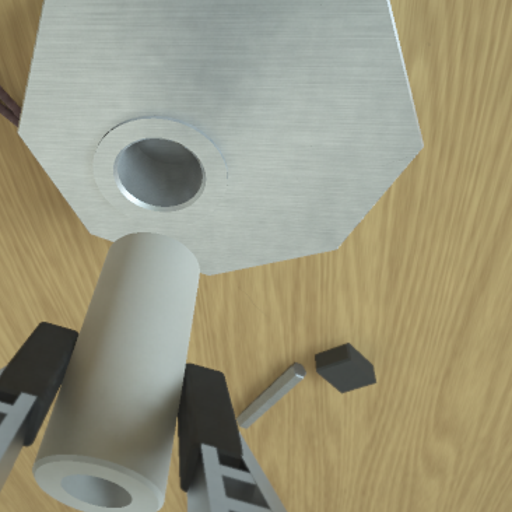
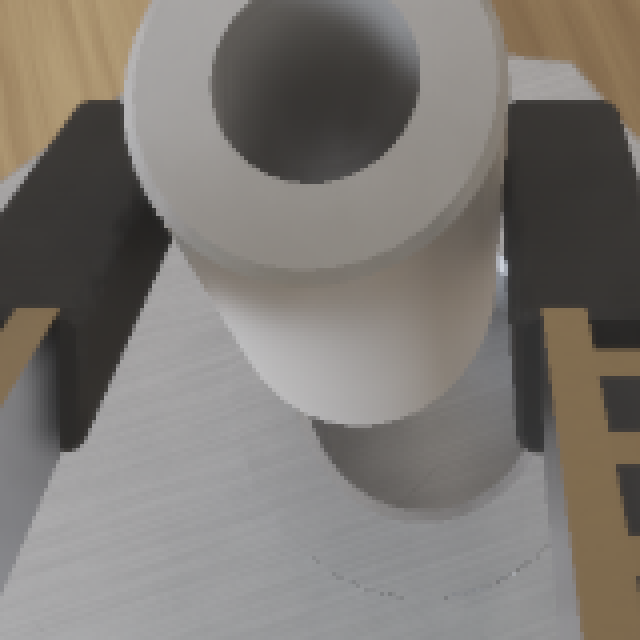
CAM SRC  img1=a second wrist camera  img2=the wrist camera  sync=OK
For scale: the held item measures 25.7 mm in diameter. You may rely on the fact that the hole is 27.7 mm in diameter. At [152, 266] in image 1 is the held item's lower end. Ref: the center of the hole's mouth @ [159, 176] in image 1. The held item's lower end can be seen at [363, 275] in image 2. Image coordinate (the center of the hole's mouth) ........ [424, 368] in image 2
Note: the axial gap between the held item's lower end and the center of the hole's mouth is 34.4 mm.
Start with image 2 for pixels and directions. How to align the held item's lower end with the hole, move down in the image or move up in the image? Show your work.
Tip at [363, 275], hole at [424, 368]
Gap along the axis ≈ 34.4 mm
Pushed straight in, it lands at [387, 340]
Its miss has a component of 28.4 px up in the image
Scale that way ≈ 9.65 px/mm
Offset = 28.4 / 9.65 = 2.9 mm
=> down
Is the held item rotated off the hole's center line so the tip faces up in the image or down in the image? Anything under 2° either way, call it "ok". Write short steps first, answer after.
Tip at [363, 275]
50 mm back along its center line: [323, 106]
If it were straight, that would be at [305, 118]
The difference has a component of 11.1 px up in the image
At about 14.56 px/mm, that's 11.1 / 14.56 = 0.8 mm
Its tail end leans asin(0.8 / 50) = 1° that way, so its tip points down in the image
=> ok
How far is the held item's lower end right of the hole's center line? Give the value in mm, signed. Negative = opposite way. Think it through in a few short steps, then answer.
Tip at [363, 275], hole at [424, 368]
Gap along the axis ≈ 34.4 mm
Pushed straight in, it lands at [387, 340]
Its miss has a component of 37.4 px left
Scale that way ≈ 8.69 px/mm
Offset = 37.4 / 8.69 = 4.3 mm
=> -4.3
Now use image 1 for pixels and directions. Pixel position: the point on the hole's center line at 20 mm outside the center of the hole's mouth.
[148, 219]
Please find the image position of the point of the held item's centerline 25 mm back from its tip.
[132, 346]
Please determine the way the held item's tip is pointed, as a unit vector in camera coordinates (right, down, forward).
[0.18, -0.61, 0.77]
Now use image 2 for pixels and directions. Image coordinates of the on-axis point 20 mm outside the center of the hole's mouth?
[415, 335]
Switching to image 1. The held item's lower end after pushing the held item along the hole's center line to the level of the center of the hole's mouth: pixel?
[170, 186]
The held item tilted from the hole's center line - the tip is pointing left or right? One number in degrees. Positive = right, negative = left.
1
